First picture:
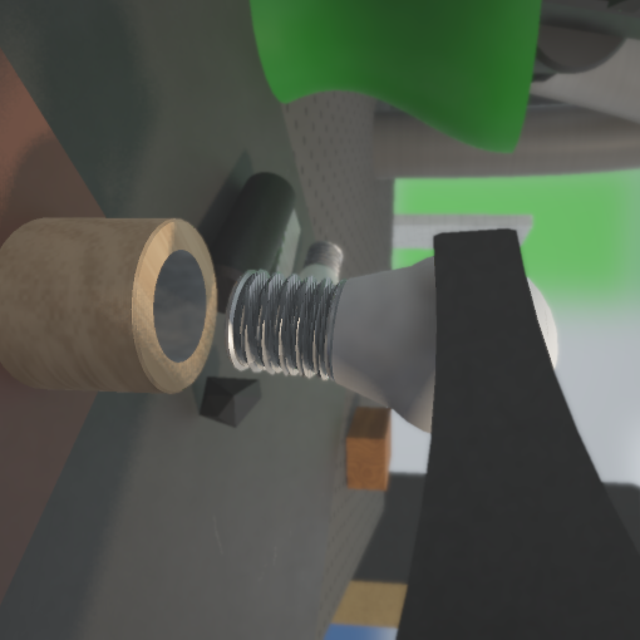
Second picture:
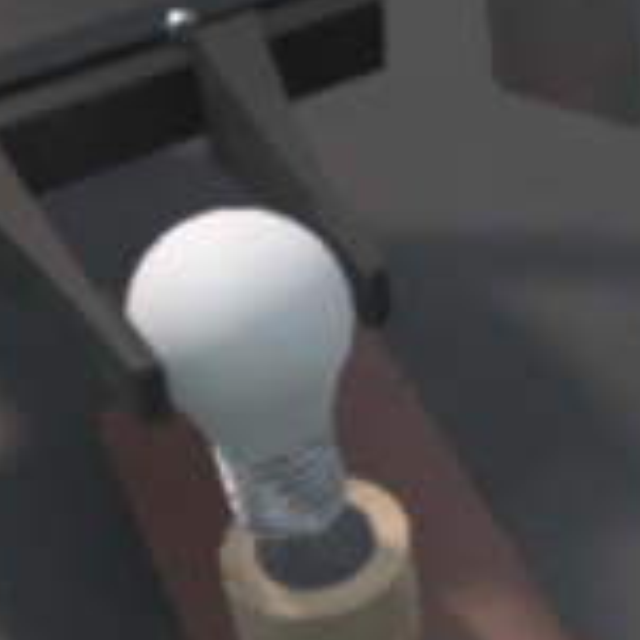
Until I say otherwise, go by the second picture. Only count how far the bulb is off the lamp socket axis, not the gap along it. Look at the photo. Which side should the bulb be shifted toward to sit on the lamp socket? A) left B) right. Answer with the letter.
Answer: B
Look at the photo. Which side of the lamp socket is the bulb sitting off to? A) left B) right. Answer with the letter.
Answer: A
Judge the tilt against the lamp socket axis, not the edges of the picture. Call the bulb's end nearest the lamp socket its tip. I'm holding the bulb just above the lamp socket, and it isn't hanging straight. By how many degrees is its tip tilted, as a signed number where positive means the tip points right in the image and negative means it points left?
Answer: 3°
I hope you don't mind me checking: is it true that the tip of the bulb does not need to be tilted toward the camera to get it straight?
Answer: Yes
